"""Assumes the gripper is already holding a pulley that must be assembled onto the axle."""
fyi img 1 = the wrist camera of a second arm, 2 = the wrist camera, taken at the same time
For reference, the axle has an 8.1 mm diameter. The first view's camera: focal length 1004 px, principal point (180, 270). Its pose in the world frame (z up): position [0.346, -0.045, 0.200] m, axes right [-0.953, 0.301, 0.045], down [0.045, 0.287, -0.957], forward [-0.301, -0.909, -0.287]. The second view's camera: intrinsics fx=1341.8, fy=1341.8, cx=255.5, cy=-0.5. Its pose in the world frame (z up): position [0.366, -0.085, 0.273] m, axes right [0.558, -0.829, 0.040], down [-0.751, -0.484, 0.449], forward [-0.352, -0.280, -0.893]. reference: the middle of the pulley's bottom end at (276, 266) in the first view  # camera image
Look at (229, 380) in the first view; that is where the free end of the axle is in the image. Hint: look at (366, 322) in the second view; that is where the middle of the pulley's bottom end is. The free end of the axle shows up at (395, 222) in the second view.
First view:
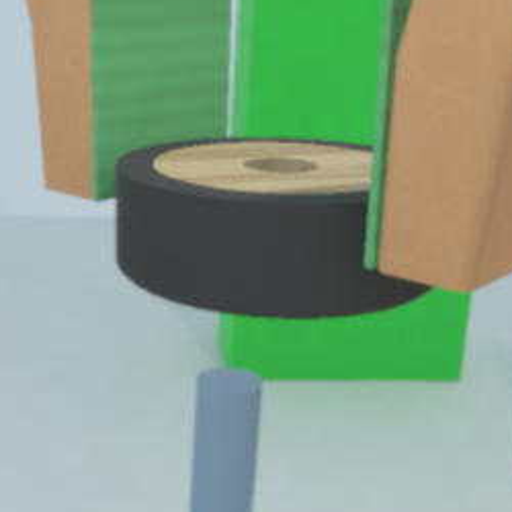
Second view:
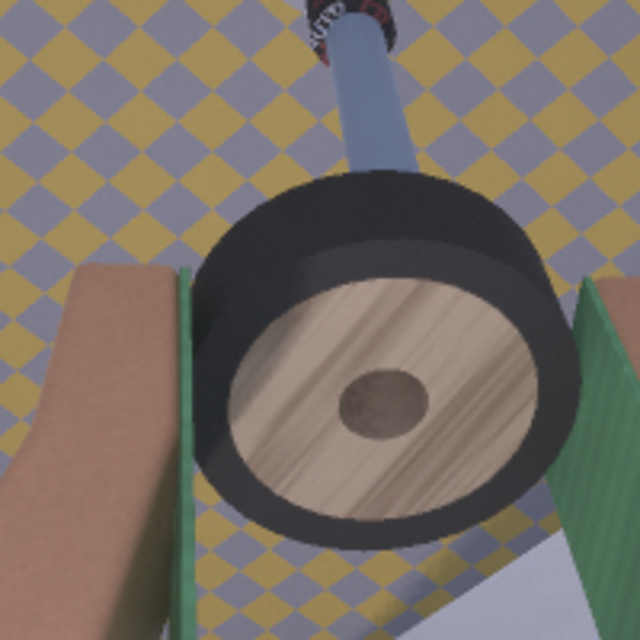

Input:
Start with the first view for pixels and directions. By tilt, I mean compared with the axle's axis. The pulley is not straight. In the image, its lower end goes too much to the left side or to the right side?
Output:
right
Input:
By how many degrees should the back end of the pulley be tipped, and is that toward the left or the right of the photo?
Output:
2°, toward the right.
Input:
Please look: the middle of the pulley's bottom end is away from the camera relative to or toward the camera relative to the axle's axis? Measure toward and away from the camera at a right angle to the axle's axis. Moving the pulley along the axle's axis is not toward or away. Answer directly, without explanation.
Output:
toward
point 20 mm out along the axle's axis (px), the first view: (239, 221)
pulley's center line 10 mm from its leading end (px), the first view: (280, 182)
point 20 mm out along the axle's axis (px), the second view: (422, 344)
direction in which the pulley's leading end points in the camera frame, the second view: [-0.06, -0.42, 0.90]
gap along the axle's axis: 15 mm
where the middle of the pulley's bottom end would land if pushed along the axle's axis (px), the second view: (350, 229)
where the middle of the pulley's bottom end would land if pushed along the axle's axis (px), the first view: (266, 389)
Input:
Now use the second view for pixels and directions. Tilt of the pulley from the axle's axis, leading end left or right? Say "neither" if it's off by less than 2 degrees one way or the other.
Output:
neither
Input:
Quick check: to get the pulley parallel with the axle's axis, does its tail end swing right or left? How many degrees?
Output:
1 degree left
